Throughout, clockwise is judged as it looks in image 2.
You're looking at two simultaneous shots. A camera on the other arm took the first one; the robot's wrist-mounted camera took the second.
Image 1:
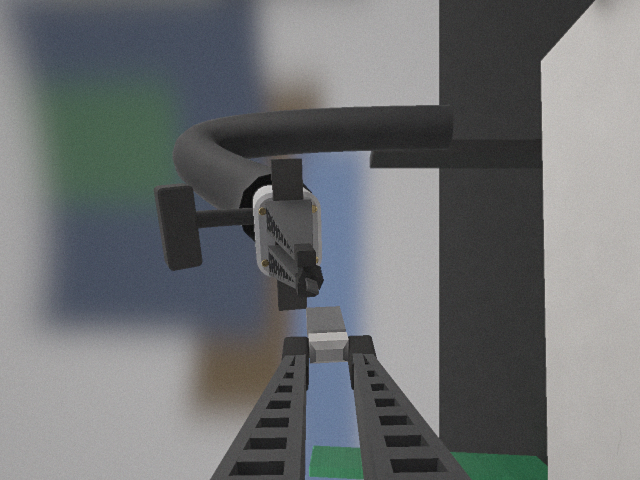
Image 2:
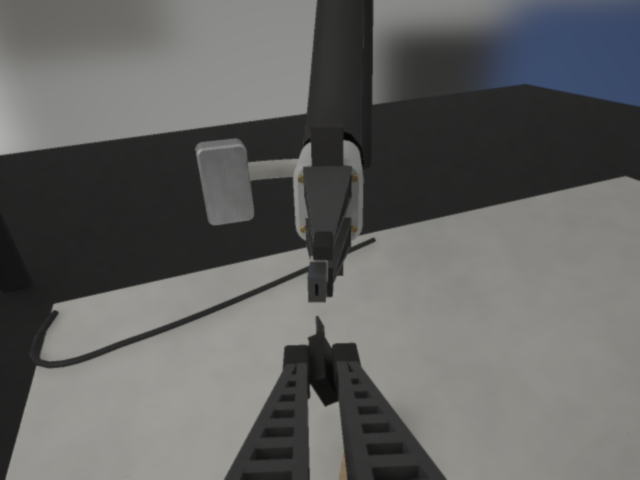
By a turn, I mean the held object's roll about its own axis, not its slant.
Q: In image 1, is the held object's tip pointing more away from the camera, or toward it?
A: Toward

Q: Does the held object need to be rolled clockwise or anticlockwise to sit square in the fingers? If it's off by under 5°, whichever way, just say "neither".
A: Clockwise

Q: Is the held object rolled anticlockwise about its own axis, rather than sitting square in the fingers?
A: Yes

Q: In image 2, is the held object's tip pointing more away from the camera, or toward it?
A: Away
